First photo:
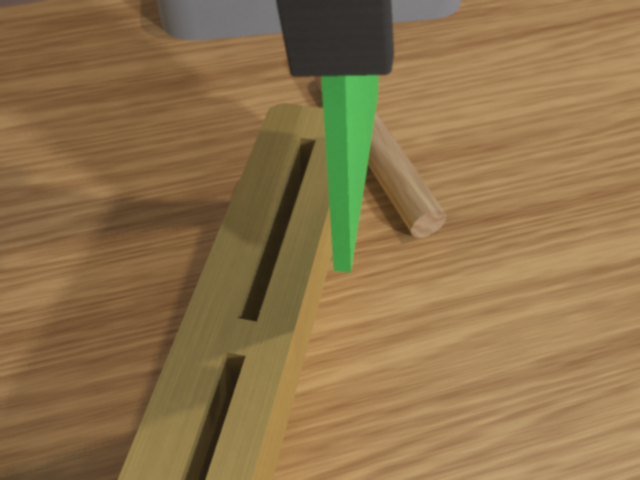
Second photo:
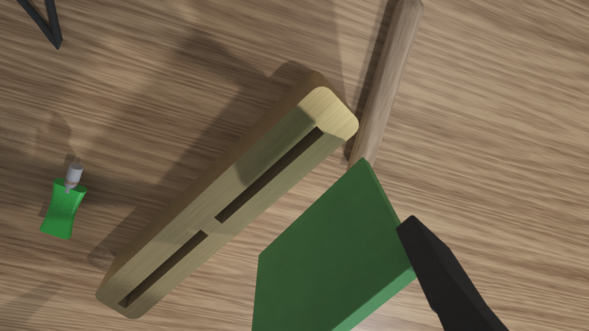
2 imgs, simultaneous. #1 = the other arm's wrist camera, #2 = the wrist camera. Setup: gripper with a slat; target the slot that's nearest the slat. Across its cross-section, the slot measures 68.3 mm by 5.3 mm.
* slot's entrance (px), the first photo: [280, 219]
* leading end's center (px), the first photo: [358, 172]
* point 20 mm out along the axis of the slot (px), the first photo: [277, 170]
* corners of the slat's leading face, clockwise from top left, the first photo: [364, 94], [378, 94], [350, 273], [333, 271]
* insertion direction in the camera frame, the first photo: [0.00, 0.62, 0.79]
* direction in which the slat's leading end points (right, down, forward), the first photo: [0.05, 0.63, 0.77]
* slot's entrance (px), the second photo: [266, 177]
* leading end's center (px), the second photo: [311, 210]
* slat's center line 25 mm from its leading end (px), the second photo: [315, 243]
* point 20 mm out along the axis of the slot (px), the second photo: [266, 199]
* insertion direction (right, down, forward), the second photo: [-0.06, -0.43, 0.90]
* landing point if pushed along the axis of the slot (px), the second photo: [308, 193]
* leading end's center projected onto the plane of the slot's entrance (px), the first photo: [355, 210]

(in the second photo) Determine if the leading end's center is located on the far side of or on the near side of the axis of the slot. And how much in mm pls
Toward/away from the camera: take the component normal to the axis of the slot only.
10.7 mm to the far side

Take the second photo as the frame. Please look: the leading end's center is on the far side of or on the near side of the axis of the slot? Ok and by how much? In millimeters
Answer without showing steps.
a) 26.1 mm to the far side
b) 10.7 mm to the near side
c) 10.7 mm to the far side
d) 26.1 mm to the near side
c

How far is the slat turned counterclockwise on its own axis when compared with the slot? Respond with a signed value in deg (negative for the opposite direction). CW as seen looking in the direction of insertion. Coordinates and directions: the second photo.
+4

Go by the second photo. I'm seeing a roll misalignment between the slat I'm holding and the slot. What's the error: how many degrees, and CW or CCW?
4° CCW

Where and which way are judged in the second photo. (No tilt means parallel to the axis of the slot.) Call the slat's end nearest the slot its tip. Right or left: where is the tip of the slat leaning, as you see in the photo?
right

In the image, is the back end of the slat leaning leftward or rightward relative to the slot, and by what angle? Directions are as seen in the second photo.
Leftward, 2°

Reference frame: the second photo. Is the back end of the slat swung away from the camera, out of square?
No
